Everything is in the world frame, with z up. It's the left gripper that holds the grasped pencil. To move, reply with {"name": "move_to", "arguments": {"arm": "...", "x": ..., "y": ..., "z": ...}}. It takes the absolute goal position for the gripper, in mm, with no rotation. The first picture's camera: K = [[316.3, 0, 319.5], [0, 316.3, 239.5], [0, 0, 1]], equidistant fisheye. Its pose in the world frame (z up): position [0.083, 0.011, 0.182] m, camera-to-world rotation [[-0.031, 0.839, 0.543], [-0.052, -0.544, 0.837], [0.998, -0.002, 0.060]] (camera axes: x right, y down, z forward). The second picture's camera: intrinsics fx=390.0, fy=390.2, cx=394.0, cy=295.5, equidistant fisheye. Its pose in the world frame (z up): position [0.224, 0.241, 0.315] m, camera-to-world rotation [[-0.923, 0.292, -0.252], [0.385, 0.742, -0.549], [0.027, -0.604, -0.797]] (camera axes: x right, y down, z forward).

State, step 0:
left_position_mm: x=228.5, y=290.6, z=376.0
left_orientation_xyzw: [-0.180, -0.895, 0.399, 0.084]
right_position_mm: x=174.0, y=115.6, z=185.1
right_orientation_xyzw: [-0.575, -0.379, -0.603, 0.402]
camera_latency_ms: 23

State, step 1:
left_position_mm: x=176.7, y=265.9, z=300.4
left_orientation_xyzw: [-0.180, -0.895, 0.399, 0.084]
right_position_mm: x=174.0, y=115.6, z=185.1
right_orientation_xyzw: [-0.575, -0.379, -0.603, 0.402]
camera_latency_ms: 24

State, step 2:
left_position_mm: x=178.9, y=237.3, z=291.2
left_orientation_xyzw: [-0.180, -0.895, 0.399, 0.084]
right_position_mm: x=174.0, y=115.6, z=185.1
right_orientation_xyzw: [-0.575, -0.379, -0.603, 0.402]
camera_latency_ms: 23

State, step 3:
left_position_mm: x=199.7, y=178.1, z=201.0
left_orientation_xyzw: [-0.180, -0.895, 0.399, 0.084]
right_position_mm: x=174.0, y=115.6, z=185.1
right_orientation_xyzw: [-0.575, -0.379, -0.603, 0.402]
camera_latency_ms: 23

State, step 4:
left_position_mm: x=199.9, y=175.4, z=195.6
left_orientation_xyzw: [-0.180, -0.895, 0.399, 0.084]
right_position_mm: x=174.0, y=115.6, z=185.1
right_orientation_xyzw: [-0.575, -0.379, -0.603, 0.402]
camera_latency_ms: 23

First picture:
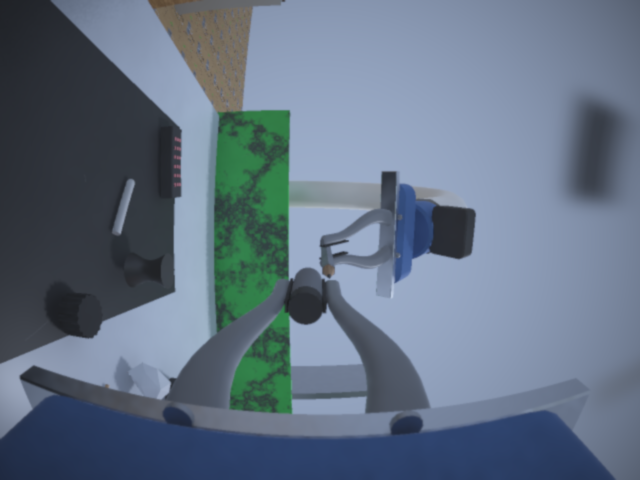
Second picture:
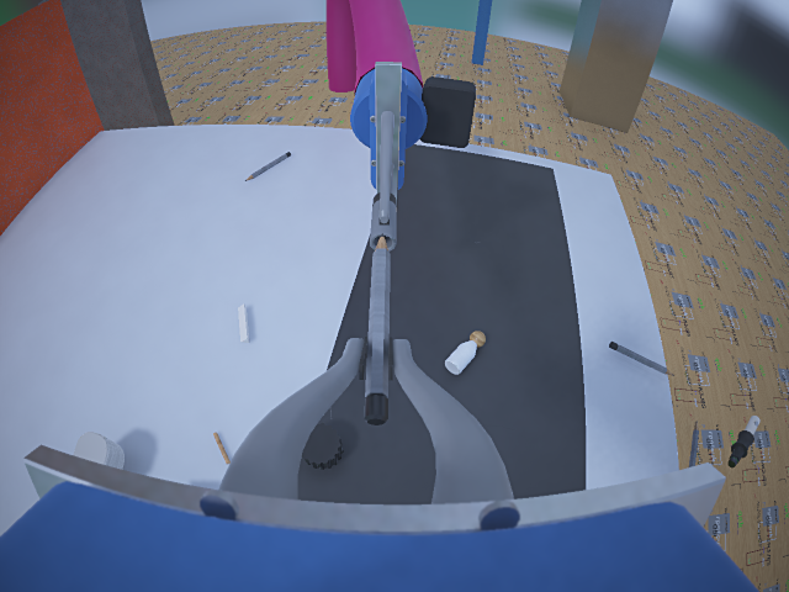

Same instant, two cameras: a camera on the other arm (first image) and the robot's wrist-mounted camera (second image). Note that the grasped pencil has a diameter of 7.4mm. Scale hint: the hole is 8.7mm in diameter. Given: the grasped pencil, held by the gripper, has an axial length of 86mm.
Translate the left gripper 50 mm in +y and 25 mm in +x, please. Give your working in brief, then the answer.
Now at x=199.9, y=175.4, z=195.6
Move by x=25.0, y=50.0, z=0.0
x: 199.9 + 25.0 = 224.9
y: 175.4 + 50.0 = 225.4
z: 195.6 + 0.0 = 195.6
Answer: {"name": "move_to", "arguments": {"arm": "left", "x": 224.9, "y": 225.4, "z": 195.6}}
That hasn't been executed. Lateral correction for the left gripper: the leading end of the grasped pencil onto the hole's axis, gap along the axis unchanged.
{"name": "move_to", "arguments": {"arm": "left", "x": 199.9, "y": 175.9, "z": 185.7}}
